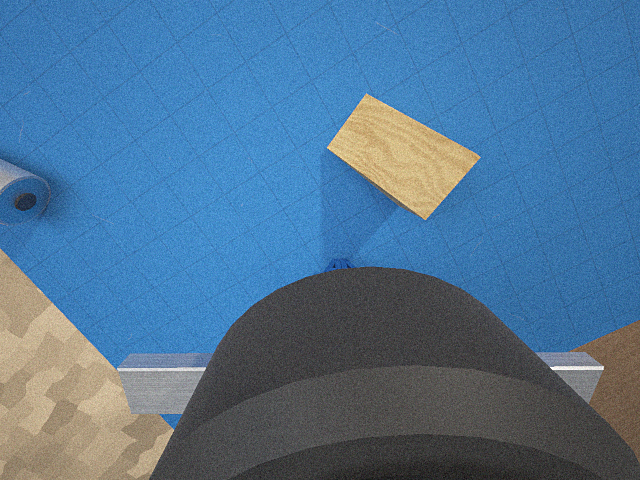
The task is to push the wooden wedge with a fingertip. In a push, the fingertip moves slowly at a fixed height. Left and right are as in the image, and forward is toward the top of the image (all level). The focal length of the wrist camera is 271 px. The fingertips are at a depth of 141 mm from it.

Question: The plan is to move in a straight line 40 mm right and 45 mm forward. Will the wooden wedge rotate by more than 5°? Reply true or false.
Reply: true

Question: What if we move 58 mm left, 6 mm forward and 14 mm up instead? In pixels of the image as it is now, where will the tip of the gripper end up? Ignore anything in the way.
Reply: (217, 266)
